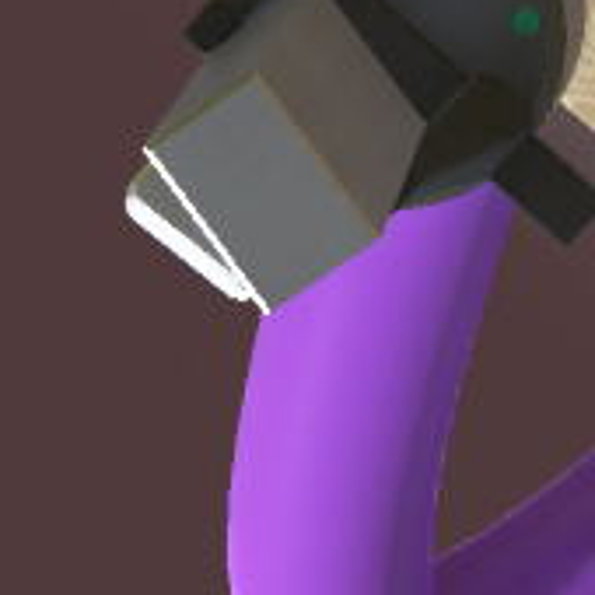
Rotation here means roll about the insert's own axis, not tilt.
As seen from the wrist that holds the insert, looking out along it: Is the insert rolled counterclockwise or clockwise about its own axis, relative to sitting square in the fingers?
Counterclockwise
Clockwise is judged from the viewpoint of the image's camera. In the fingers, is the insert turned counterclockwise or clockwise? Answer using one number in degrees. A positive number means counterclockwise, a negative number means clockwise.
-12
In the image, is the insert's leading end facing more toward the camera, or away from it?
Toward
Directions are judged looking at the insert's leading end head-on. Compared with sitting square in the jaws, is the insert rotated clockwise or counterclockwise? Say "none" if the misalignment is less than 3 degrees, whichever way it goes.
Clockwise
